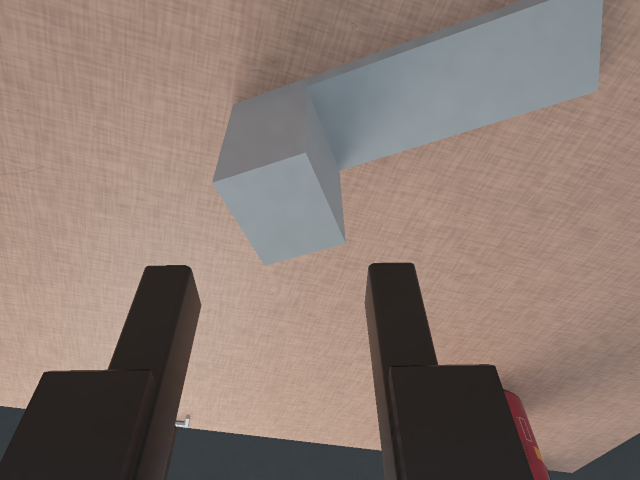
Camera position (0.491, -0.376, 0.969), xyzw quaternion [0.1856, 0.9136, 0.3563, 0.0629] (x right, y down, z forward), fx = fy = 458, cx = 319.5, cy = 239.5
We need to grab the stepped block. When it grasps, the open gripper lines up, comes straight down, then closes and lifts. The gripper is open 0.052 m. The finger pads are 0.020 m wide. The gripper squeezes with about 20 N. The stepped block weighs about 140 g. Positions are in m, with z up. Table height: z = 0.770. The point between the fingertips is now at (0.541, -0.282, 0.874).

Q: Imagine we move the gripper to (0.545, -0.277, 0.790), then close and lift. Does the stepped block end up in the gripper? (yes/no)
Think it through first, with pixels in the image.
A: Open fingertips: (230, 156) and (345, 155)
Their height above the table: 0.020 m
Way in: clear.
The fingers overlap it by 0.042 m from their tips.
Width at the pads: 0.046 m
Once gripped, the pads press on it about 5° from head-on.
Weight: about 140 g
Center of mass: (339, 142), 0.025 m horizontally from the middle of where it's gripped
The pads can hold that.
Answer: yes

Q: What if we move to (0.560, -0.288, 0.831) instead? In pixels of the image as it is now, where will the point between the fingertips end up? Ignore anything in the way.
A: (234, 205)
